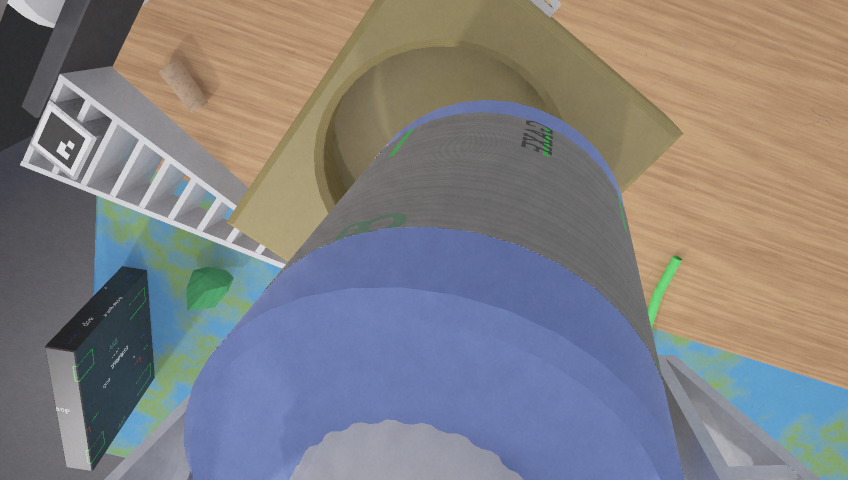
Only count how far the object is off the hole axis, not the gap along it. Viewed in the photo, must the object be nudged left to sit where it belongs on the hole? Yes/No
Yes
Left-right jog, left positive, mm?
11.8 mm
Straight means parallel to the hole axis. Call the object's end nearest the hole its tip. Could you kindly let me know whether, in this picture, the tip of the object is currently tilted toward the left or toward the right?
The tip is tilted toward the right.
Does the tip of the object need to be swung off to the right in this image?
No.
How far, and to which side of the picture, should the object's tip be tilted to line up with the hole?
8° to the left
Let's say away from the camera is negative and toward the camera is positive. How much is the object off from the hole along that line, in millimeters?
-5.4 mm
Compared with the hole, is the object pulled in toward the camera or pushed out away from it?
Pushed out
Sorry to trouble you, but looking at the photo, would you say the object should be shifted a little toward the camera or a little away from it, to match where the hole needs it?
toward
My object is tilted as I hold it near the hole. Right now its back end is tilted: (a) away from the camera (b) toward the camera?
b
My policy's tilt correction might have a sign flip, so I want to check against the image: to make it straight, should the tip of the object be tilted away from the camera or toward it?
The tip should be tilted toward the camera.
